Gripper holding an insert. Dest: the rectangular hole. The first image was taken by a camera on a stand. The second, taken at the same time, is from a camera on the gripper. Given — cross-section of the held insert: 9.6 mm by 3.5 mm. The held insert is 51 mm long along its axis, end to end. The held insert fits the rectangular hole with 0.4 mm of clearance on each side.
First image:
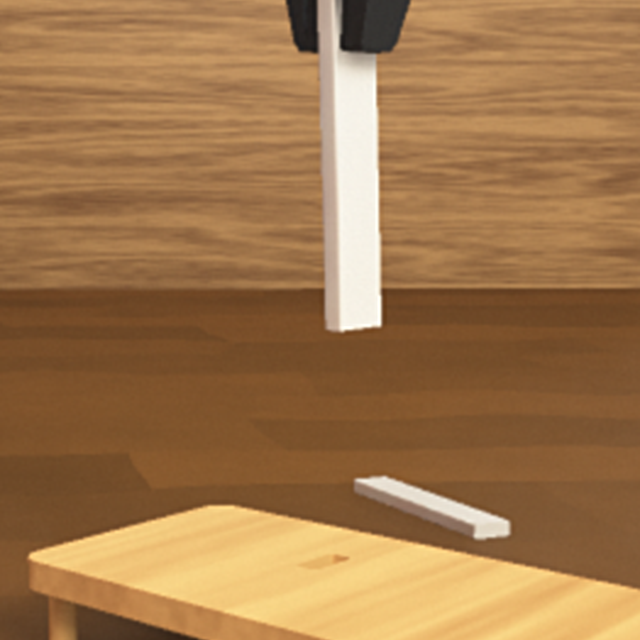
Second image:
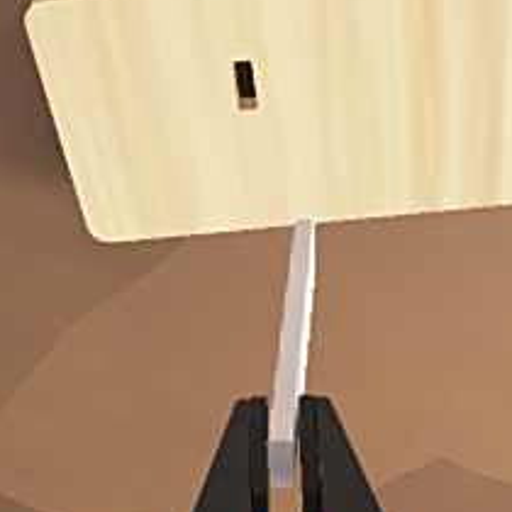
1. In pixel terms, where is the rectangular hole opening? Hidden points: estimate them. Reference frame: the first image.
(323, 561)
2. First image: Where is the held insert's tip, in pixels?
(353, 327)
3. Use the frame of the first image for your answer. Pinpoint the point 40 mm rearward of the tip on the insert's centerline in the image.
(347, 59)
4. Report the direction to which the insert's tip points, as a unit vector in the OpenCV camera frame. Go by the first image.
[0.05, 0.99, 0.16]
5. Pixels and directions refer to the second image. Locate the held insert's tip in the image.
(304, 243)
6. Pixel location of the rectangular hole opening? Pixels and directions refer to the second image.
(244, 85)
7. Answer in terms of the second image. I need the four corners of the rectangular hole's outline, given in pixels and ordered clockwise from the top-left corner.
(229, 62), (251, 59), (258, 108), (237, 111)
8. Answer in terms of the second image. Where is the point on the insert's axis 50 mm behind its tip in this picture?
(281, 460)
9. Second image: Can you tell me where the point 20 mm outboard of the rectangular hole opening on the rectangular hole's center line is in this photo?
(240, 137)
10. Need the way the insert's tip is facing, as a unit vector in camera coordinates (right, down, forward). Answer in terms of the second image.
[0.09, -0.70, 0.71]
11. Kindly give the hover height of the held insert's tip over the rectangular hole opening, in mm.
41.3 mm
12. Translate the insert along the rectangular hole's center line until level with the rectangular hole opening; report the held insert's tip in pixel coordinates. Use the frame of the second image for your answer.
(304, 124)
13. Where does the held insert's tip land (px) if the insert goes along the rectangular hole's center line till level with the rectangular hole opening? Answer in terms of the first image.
(344, 586)
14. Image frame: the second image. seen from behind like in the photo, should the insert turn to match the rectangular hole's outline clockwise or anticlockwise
anticlockwise
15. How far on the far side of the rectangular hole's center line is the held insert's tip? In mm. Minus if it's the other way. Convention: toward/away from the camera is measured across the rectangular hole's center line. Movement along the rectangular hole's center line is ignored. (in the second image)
7.9
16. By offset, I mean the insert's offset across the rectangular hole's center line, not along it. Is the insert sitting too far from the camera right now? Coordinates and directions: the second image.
Yes
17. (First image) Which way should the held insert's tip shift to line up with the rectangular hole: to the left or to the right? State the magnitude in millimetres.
left, 3.5 mm
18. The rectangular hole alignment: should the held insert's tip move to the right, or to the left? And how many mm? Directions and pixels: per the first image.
left, 3.5 mm
